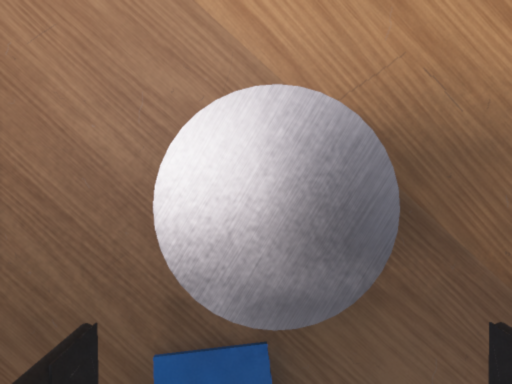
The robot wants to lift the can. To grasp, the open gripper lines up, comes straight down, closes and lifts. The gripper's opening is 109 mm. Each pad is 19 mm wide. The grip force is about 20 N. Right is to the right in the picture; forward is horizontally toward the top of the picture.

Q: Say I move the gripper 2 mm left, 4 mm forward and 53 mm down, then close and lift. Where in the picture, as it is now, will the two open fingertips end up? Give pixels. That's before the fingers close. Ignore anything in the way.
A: (138, 294) and (423, 293)

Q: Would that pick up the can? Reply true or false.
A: false
